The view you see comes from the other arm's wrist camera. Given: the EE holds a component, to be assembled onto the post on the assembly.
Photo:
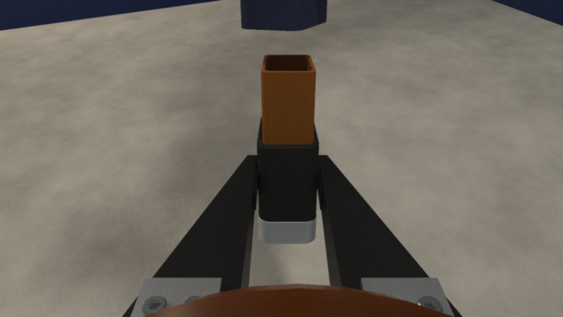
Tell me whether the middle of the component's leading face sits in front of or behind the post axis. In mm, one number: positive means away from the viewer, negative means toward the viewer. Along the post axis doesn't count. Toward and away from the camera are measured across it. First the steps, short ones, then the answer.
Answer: Leading end at (286, 24), post at (287, 62)
Gap along the axis ≈ 11.5 mm
Pushed straight on, it lands at (286, 58)
Its miss has a component of 4.2 px away from the viewer
Scale that way ≈ 0.52 px/mm
Offset = 4.2 / 0.52 = 8.1 mm
Answer: 8.1
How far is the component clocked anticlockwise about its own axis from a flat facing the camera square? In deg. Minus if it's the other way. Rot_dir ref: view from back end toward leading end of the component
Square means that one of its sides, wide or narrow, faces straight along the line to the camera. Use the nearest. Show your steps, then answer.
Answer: Across its leading end, its midline runs from (258, 24) to (316, 26)
Square to the camera, that would run from (256, 25) to (317, 24)
So it's rolled about 20° clockwise
Answer: -20
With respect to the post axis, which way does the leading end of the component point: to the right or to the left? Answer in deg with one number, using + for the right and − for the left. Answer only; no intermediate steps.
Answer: 0
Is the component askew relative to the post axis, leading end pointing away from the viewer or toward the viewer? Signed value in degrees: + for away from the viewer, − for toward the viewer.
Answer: 0
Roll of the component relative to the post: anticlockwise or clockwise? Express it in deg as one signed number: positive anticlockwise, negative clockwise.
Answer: -20
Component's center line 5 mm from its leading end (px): (286, 9)
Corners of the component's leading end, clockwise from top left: (236, 29), (276, 19), (328, 21), (299, 31)
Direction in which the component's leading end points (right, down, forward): [0.00, 0.91, 0.41]
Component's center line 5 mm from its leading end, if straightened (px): (286, 9)
